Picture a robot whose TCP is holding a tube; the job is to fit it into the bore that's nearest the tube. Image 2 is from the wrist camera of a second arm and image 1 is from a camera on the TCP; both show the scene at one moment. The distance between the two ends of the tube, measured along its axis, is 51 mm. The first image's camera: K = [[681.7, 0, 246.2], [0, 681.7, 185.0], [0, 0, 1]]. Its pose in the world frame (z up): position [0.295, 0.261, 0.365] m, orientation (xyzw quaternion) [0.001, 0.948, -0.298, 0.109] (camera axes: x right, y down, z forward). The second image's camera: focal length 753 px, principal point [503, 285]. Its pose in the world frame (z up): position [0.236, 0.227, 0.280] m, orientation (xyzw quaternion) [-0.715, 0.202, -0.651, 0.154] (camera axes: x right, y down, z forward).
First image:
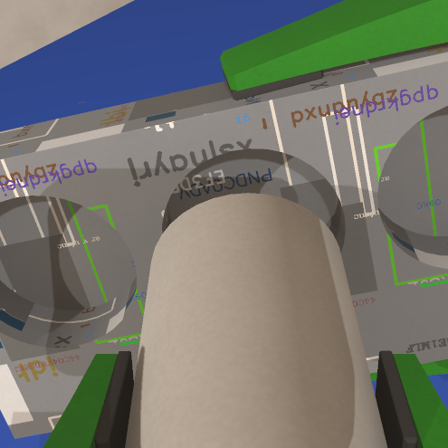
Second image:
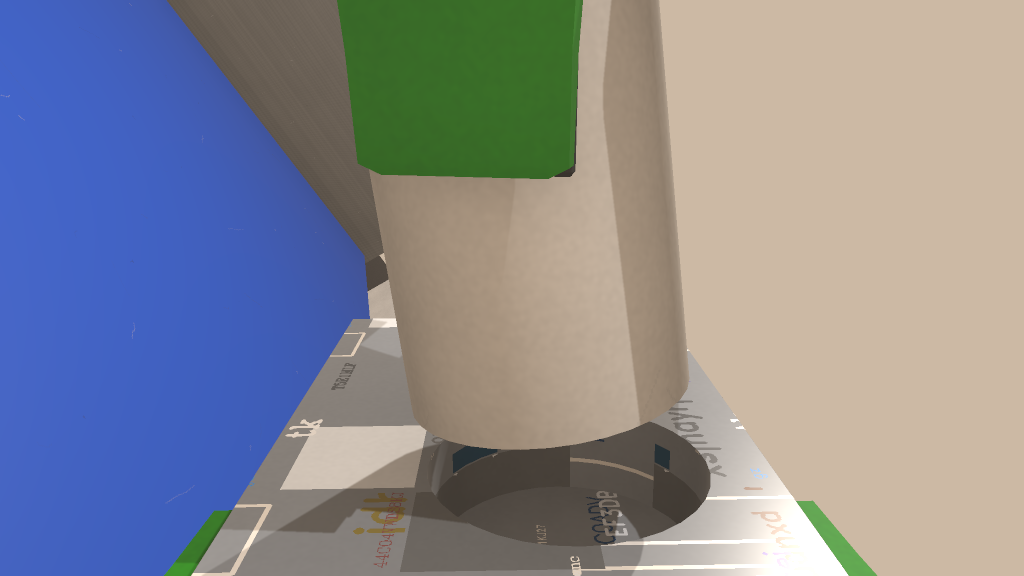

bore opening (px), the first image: [253, 233]
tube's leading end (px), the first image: [246, 273]
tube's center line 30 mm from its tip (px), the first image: [254, 430]
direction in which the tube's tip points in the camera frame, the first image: [-0.03, -0.53, 0.85]
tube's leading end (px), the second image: [548, 384]
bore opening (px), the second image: [566, 464]
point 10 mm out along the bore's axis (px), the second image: [567, 380]
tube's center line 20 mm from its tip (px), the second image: [525, 207]
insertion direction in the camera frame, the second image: [0.02, 0.97, 0.26]
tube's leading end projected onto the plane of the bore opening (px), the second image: [548, 456]
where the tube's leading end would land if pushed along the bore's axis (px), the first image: [246, 245]

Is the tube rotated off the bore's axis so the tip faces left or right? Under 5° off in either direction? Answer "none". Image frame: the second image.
right

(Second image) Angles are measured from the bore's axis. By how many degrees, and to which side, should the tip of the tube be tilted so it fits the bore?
6.9° to the left

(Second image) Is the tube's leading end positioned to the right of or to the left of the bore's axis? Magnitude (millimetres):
left, 2.1 mm

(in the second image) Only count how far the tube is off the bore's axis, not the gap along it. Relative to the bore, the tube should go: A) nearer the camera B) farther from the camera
A

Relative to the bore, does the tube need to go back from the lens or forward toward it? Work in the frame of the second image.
Forward toward the lens, 1.6 mm.
